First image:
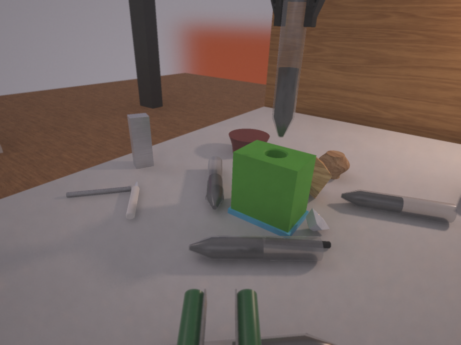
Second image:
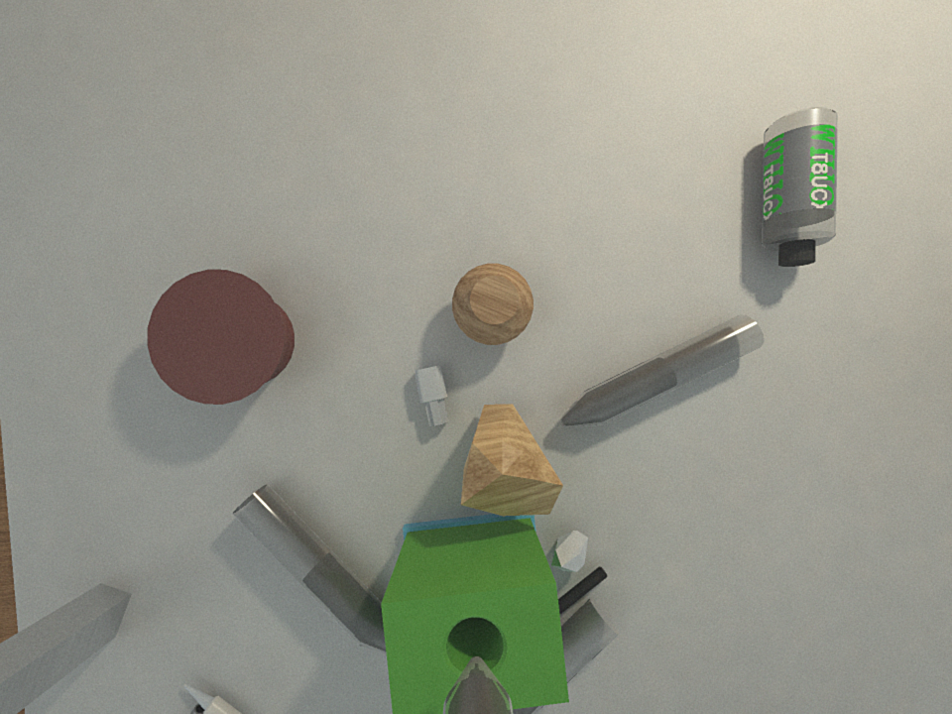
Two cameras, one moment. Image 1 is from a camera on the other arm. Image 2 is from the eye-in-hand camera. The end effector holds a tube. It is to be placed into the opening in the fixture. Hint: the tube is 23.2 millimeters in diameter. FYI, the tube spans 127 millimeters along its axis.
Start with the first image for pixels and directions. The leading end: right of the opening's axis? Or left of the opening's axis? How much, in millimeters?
3.4 mm right
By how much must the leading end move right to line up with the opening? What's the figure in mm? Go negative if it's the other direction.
-3.4
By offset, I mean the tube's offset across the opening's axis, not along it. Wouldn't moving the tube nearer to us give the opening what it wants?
Yes
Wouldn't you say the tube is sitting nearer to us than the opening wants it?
No
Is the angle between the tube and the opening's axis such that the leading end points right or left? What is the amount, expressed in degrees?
0.2 degrees right
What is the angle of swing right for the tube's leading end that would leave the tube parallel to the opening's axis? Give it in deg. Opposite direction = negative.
-0.2
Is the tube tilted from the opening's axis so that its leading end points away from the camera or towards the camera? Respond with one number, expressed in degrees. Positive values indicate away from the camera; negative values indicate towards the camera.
0.9
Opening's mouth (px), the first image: (275, 153)
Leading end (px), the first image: (280, 136)
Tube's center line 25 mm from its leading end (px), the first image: (283, 114)
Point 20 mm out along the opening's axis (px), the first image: (277, 135)
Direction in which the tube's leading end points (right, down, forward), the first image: [-0.03, 0.89, 0.46]
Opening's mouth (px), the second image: (475, 648)
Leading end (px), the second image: (476, 664)
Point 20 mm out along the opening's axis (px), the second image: (475, 685)
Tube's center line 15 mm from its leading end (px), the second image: (477, 696)
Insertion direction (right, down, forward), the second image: [-0.02, 0.02, 1.00]
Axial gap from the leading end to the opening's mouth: 17.7 mm
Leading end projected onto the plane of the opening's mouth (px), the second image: (475, 633)
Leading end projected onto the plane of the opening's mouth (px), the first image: (279, 151)
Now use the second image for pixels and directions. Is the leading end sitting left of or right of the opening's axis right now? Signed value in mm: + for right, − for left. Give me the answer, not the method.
0.4
